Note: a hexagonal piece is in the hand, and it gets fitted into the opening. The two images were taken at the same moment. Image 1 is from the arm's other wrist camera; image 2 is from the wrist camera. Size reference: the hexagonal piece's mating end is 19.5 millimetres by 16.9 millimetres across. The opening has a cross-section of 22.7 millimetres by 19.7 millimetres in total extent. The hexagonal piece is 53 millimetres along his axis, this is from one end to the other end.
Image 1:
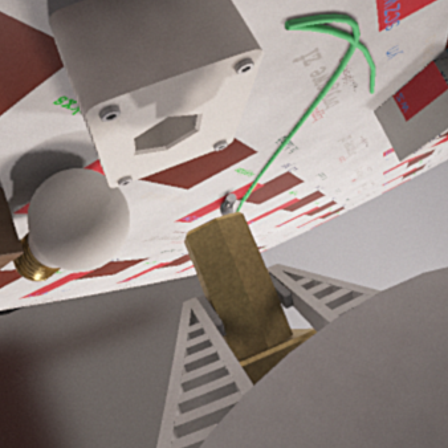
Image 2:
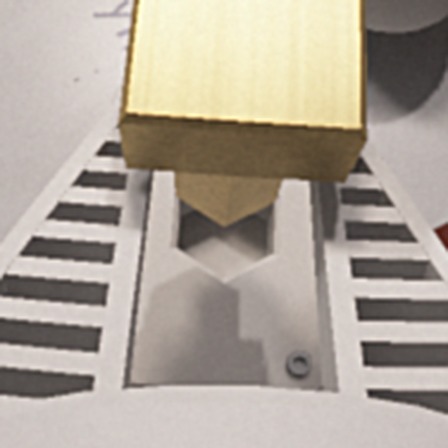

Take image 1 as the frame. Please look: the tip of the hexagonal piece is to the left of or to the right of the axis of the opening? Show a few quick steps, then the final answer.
Leading end at [211, 224], opening at [167, 135]
Gap along the axis ≈ 29.1 mm
Pushed straight in, it lands at [171, 133]
Its miss has a component of 4.4 px to the right
Scale that way ≈ 3.42 px/mm
Offset = 4.4 / 3.42 = 1.3 mm
So: right

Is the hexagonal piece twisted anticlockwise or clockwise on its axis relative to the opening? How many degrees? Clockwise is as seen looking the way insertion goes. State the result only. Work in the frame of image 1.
0°
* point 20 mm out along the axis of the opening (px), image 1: [194, 196]
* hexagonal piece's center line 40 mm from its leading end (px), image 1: [265, 360]
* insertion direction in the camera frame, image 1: [-0.34, -0.90, 0.26]
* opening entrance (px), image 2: [226, 222]
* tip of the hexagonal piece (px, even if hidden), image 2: [226, 172]
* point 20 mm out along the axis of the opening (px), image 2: [231, 191]
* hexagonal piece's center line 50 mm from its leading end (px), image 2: [248, 29]
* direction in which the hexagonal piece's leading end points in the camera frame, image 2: [-0.11, 0.43, 0.90]
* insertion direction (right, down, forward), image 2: [-0.11, 0.43, 0.90]
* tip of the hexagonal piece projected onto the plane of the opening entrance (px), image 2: [219, 221]
